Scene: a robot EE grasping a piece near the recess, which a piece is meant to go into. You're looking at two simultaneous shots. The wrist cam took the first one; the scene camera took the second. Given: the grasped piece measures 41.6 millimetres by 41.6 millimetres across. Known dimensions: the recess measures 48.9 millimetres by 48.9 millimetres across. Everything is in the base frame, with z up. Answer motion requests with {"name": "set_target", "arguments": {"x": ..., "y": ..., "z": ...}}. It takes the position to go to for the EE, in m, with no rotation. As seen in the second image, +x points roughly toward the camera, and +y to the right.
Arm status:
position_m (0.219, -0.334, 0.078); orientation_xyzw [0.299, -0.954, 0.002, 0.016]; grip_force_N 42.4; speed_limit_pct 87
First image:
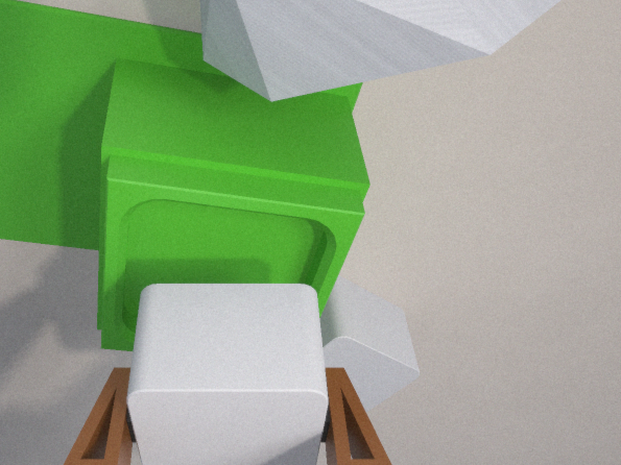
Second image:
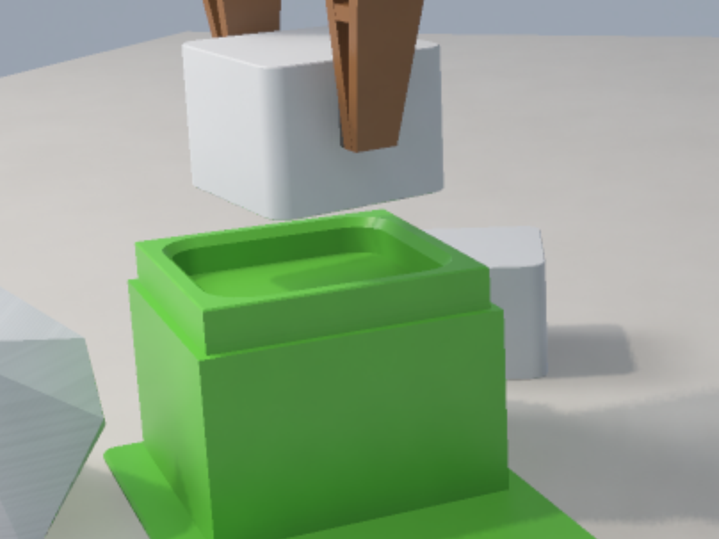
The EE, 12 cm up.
{"name": "set_target", "arguments": {"x": 0.219, "y": -0.334, "z": 0.198}}
